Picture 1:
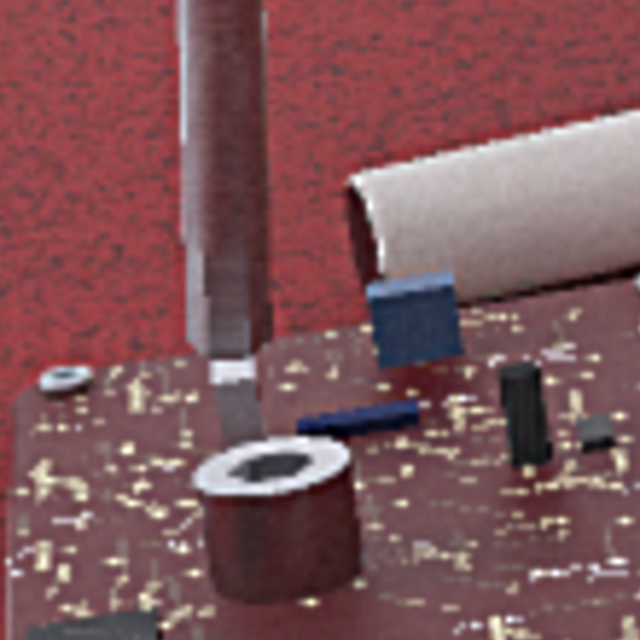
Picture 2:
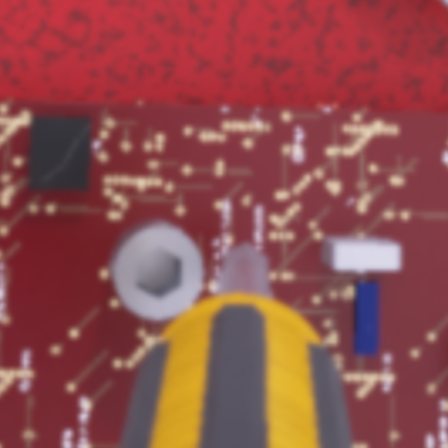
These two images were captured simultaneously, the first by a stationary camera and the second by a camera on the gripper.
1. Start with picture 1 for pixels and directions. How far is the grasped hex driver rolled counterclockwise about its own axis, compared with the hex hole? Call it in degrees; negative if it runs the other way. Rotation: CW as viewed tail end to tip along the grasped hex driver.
-5.5
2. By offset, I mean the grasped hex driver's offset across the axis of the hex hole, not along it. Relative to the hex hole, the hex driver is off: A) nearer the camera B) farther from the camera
B
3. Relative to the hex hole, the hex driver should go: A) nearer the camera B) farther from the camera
A
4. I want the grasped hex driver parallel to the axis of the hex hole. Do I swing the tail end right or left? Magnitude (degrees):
left, 7.1°
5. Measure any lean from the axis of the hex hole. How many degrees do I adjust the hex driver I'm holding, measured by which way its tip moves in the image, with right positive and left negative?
7.1°
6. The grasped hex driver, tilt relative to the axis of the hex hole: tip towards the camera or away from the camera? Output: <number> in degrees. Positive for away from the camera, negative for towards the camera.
9.6
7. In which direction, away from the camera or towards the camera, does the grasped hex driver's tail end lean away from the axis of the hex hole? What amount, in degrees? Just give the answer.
towards, 9.6°
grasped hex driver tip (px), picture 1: [230, 344]
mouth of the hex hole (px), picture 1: [271, 466]
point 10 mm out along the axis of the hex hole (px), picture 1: [252, 352]
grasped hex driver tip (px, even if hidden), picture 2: [244, 266]
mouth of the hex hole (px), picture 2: [158, 273]
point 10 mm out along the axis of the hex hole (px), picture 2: [166, 283]
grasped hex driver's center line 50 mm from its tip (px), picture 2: [240, 390]
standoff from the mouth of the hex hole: 7.2 mm
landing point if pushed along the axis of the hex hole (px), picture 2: [236, 260]
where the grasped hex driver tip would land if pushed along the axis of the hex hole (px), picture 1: [243, 425]
